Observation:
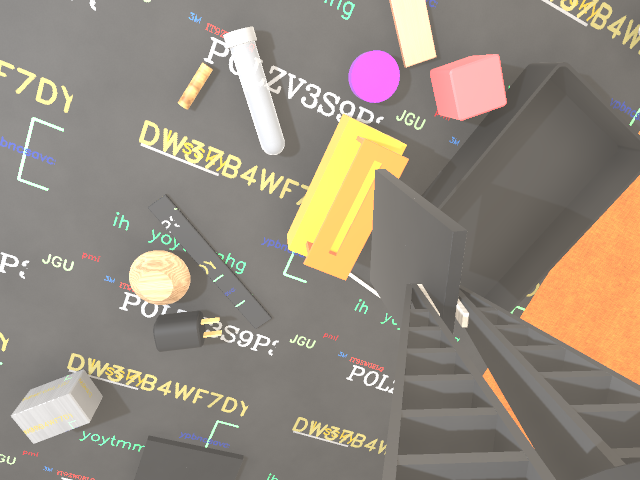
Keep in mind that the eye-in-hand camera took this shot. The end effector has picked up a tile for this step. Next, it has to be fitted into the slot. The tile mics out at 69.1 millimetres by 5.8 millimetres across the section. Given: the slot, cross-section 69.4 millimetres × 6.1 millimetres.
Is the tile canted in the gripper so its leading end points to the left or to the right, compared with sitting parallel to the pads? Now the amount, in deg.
9 deg left

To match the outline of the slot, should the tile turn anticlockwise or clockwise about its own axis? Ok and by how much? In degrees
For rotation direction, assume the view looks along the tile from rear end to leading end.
25 deg clockwise

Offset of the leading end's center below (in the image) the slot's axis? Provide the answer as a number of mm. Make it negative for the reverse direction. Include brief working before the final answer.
Leading end at (377, 227), slot at (354, 209)
Gap along the axis ≈ 40.5 mm
Pushed straight in, it lands at (363, 207)
Its miss has a component of 1.8 px toward the top of the picture
Scale that way ≈ 1.45 px/mm
Offset = 1.8 / 1.45 = 1.2 mm
Answer: -1.2

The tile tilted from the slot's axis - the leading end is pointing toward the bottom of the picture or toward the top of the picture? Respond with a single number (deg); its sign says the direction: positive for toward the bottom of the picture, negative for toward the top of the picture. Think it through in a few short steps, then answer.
Leading end at (377, 227)
50 mm back along its center line: (408, 264)
If it were straight, that would be at (400, 261)
The difference has a component of 4.1 px toward the bottom of the picture
At about 1.92 px/mm, that's 4.1 / 1.92 = 2.1 mm
Its rear end leans asin(2.1 / 50) = 2° that way, so its leading end points toward the top of the picture
Answer: -2
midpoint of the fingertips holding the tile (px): (431, 289)
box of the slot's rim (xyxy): [328, 160, 382, 256]
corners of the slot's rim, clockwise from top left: (374, 160), (382, 164), (336, 256), (328, 253)
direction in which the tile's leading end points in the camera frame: [-0.19, -0.38, 0.90]
